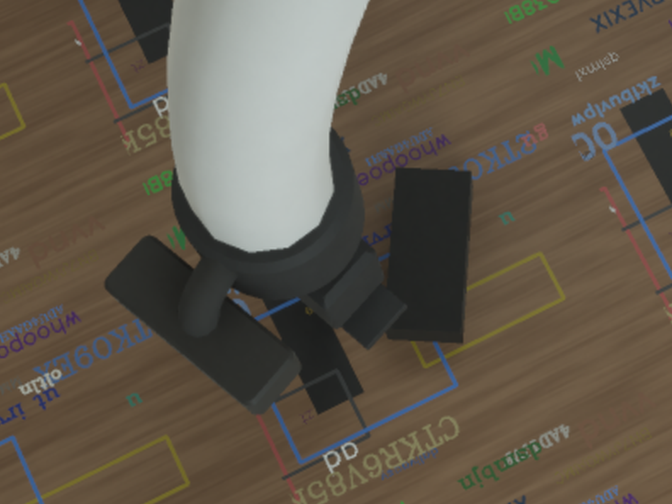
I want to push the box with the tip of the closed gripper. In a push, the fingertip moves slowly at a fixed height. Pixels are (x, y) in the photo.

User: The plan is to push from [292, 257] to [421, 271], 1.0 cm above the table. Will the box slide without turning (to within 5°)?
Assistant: No
